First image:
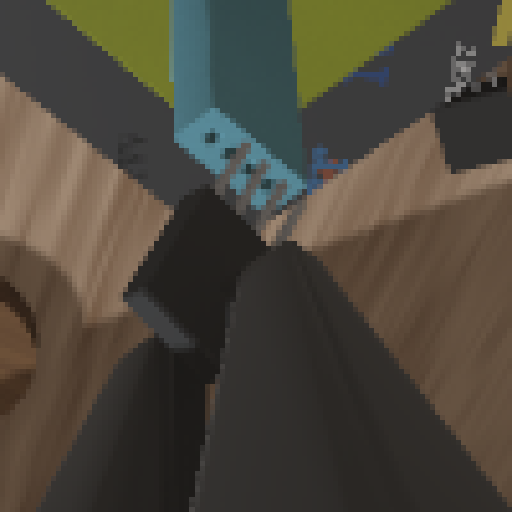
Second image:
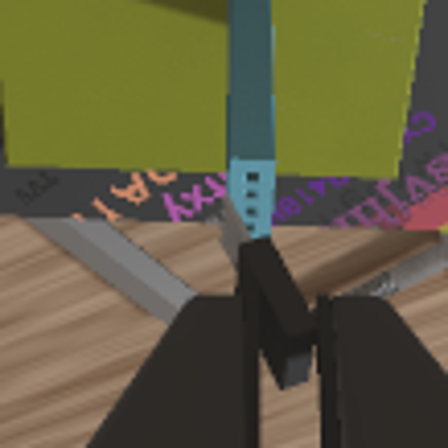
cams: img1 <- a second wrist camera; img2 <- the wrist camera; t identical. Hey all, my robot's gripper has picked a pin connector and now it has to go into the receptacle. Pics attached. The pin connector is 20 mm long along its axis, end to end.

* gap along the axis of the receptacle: 3 mm
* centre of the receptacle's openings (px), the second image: (250, 203)
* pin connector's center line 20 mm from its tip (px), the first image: (177, 338)
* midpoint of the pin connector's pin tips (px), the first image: (274, 173)
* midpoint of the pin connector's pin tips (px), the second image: (223, 217)

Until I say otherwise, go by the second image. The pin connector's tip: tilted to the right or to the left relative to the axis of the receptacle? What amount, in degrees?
left, 24°

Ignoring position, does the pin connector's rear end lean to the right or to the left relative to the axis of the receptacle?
right
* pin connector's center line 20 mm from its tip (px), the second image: (299, 359)

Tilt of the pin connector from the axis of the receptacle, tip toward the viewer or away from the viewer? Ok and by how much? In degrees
toward, 14°

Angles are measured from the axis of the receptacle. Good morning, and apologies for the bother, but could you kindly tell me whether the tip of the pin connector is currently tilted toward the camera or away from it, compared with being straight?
Toward
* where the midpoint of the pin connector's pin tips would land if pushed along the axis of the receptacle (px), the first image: (272, 148)
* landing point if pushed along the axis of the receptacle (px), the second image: (223, 197)
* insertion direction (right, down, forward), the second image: [0.02, -0.67, 0.74]
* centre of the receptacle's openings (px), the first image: (240, 162)

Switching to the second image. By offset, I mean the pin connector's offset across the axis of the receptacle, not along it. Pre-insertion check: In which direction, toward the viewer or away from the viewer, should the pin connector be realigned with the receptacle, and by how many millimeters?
Away from the viewer, 1 mm

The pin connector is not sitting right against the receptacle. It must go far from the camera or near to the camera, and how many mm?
Far from the camera, by 1 mm.

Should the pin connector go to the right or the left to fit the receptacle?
It should go to the right.

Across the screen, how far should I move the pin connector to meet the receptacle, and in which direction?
3 mm to the right
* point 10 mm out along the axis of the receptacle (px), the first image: (245, 235)
